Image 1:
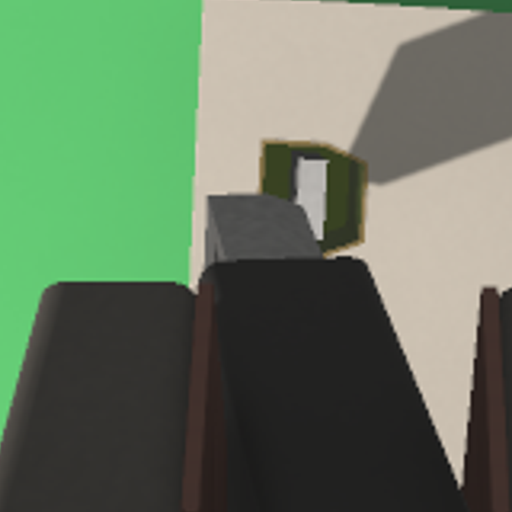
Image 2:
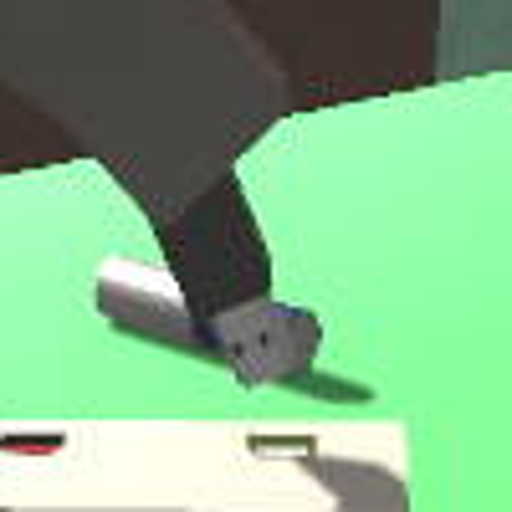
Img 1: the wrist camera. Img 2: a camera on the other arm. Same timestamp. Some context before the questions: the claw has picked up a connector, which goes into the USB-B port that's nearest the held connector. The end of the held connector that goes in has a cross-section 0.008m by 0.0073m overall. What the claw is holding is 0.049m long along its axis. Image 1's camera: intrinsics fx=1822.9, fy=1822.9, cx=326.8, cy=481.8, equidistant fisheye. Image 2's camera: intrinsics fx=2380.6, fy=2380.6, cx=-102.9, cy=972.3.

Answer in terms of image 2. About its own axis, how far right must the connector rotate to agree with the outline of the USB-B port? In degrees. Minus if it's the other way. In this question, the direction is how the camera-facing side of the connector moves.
-2
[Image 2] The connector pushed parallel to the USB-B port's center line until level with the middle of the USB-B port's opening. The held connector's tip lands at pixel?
[264, 432]
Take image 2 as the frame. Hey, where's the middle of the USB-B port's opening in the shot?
[281, 445]
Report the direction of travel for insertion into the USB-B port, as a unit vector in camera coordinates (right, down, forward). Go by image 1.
[-0.08, -0.24, 0.97]
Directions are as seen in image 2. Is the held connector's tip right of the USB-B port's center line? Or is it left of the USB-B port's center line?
Left
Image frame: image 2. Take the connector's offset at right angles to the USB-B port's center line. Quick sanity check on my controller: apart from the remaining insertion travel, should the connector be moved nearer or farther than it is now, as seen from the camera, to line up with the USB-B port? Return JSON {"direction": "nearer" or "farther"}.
{"direction": "nearer"}
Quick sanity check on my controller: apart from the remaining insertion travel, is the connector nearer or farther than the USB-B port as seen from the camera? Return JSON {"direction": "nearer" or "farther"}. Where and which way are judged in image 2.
{"direction": "farther"}
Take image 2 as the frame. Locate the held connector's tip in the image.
[266, 370]
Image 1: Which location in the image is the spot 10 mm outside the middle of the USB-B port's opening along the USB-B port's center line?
[322, 211]
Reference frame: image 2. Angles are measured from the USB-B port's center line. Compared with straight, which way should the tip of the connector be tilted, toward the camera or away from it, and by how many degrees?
Toward the camera, 8°
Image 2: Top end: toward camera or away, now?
toward
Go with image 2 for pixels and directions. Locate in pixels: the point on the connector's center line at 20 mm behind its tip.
[208, 235]
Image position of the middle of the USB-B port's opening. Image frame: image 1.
[312, 200]
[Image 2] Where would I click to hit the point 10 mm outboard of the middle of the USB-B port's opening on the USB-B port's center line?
[284, 370]
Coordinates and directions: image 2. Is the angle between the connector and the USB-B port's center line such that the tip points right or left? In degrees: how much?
Right, 23 degrees
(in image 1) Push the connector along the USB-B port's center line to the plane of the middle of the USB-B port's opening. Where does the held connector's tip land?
[248, 227]
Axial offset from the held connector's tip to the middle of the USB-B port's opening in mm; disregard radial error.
8.5 mm
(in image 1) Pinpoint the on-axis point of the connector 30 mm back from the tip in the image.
[329, 478]
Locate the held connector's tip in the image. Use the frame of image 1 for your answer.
[252, 239]
